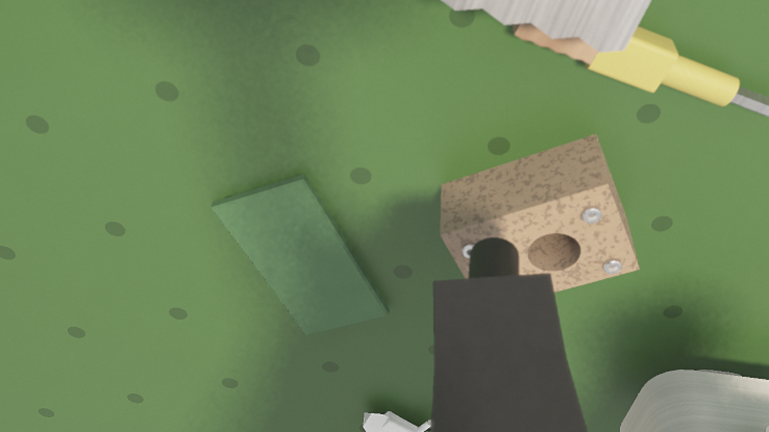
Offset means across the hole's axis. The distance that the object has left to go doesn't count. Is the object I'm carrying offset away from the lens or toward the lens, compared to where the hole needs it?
It's offset toward the lens.

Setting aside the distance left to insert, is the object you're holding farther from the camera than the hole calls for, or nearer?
Nearer

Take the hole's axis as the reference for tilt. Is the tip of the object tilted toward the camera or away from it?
away

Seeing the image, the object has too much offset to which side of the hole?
The left

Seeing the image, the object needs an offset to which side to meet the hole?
The right

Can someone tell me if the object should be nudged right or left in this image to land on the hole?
It should be nudged right.
